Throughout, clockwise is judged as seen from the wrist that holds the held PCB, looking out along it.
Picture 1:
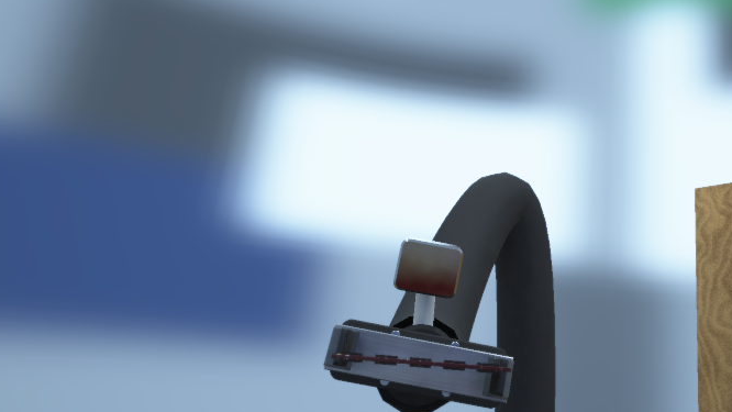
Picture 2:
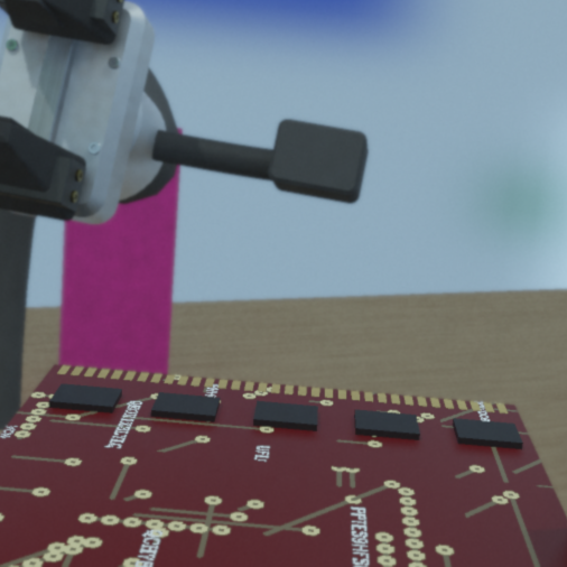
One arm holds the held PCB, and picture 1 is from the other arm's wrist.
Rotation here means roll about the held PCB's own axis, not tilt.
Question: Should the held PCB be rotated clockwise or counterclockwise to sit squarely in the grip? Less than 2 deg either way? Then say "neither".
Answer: Counterclockwise
